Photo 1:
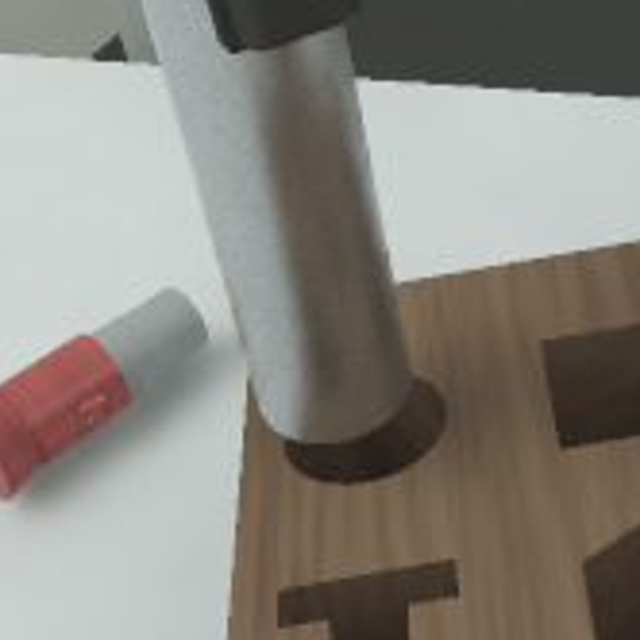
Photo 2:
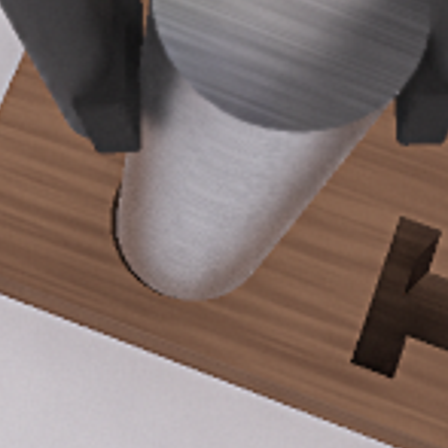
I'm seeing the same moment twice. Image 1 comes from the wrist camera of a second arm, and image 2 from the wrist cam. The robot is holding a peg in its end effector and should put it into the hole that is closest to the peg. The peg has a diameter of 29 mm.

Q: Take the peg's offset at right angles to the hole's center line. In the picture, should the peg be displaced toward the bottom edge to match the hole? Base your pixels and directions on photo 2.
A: No
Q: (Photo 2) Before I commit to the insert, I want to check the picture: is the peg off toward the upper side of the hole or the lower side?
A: It's off toward the lower side in the picture.
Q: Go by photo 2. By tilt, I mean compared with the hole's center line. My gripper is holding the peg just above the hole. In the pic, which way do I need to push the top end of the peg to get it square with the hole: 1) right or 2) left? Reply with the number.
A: 2
